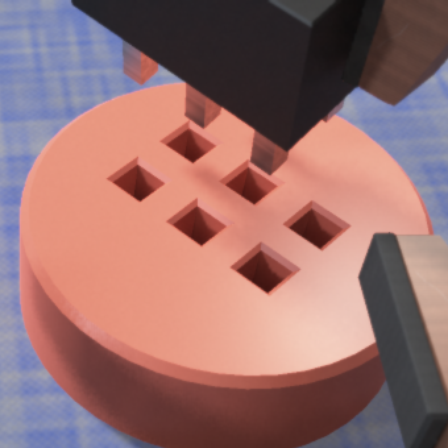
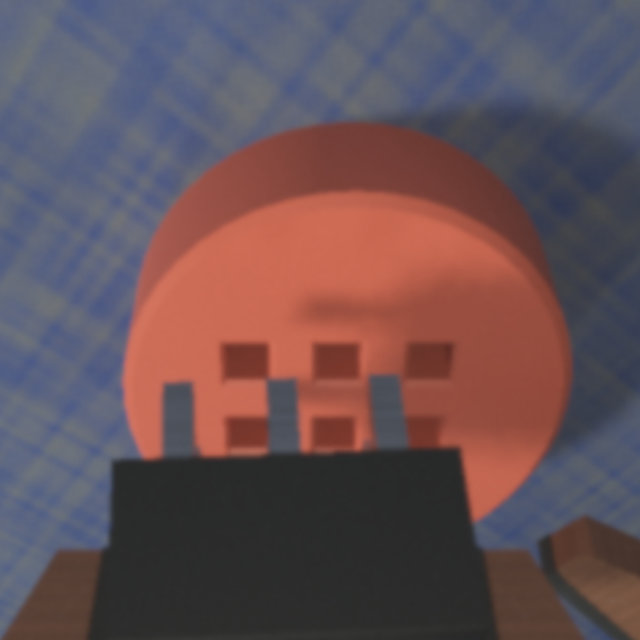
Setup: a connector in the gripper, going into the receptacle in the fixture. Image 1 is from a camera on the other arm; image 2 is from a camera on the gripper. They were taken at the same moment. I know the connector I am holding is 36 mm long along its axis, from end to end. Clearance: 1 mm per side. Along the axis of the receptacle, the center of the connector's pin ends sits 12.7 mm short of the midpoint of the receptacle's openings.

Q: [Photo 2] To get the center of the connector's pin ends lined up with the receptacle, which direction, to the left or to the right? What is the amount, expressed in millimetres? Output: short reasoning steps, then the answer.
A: Leading end at [281, 421], receptacle at [337, 401]
Gap along the axis ≈ 12.7 mm
Pushed straight in, it lands at [282, 359]
Its miss has a component of 54.9 px to the left
Scale that way ≈ 7.52 px/mm
Offset = 54.9 / 7.52 = 7.3 mm
Final answer: right, 7.3 mm

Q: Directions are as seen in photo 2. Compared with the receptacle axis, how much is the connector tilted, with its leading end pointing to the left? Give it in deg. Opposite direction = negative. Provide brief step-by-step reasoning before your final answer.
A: Leading end at [281, 421]
30 mm back along its center line: [294, 637]
If it were straight, that would be at [279, 604]
The difference has a component of 12.9 px to the right
At about 9.36 px/mm, that's 12.9 / 9.36 = 1.4 mm
Its rear end leans asin(1.4 / 30) = 3° that way, so its leading end points to the left
Final answer: 3

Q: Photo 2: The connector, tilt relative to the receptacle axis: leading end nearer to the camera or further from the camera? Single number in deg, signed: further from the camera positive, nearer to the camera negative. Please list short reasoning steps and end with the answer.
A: Leading end at [281, 421]
30 mm back along its center line: [294, 637]
If it were straight, that would be at [279, 604]
The difference has a component of 37.8 px further from the camera
At about 6.1 px/mm, that's 37.8 / 6.1 = 6.2 mm
Its rear end leans asin(6.2 / 30) = 12° that way, so its leading end points nearer to the camera
Final answer: -12

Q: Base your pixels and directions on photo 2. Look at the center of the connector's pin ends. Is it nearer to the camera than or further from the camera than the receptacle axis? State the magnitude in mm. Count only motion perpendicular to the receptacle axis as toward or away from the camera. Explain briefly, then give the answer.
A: Photo 2: leading end at [281, 421], receptacle at [337, 401]
Photo 1: leading end at [230, 89], receptacle at [226, 201]
Let g be the gap along the axis, d the offset away from photo 2's camera, and s the offset to the right in photo 2
s ≈ -7.3 mm
In photo 2 it looks 2.0 mm out along the axis: 0.61 g + 0.79 d + 0.03 s = 2.0
In photo 1 it looks 15.8 mm out along the axis: 0.71 g - 0.62 d - 0.34 s = 15.8
Solving: g = 12.7 mm, d = -7.0 mm
Final answer: nearer, 7.0 mm
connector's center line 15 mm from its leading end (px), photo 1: [238, 15]
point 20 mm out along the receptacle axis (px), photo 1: [250, 96]
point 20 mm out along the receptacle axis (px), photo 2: [342, 502]
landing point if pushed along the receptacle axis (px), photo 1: [217, 154]
